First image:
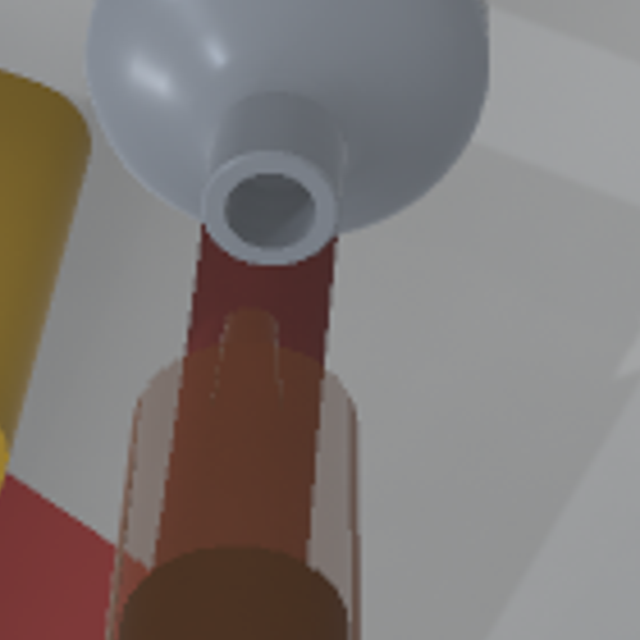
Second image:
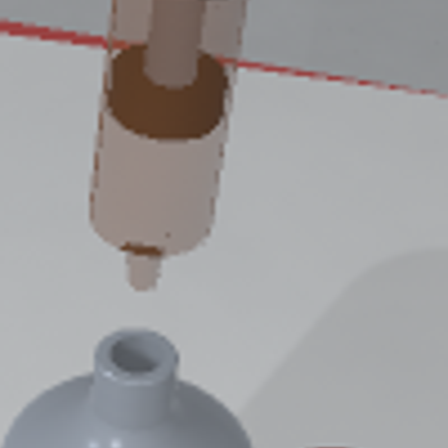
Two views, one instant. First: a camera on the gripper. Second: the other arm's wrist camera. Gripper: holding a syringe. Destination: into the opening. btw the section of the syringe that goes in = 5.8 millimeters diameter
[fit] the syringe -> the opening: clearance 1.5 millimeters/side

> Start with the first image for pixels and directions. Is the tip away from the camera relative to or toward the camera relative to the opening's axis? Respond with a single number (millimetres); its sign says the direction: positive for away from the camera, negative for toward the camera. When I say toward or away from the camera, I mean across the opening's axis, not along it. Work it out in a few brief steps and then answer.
The first image: tip at (250, 328), opening at (270, 211)
The second image: tip at (141, 281), opening at (136, 354)
Let g be the gap along the axis, d the offset away from the first image's camera, and s the offset to the right in the first image
s ≈ -0.5 mm
In the first image it looks 10.1 mm out along the axis: 0.61 g + 0.8 d = 10.1
In the second image it looks 11.1 mm out along the axis: 0.74 g - 0.58 d + 0.33 s = 11.1
Solving: g = 15.7 mm, d = 0.6 mm
Final answer: +0.6
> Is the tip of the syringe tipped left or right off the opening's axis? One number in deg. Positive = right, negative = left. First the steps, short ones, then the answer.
Tip at (250, 328)
20 mm back along its center line: (241, 502)
If it were straight, that would be at (229, 499)
The difference has a component of 12.3 px right
At about 12.73 px/mm, that's 12.3 / 12.73 = 1.0 mm
Its rear end leans asin(1.0 / 20) = 3° that way, so its tip points left
Final answer: -3
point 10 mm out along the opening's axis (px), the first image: (262, 280)
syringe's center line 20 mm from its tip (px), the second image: (156, 176)
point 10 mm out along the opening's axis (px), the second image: (140, 306)
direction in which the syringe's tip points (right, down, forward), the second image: [-0.13, 0.84, 0.53]
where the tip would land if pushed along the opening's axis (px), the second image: (136, 358)
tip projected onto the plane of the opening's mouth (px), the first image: (264, 217)
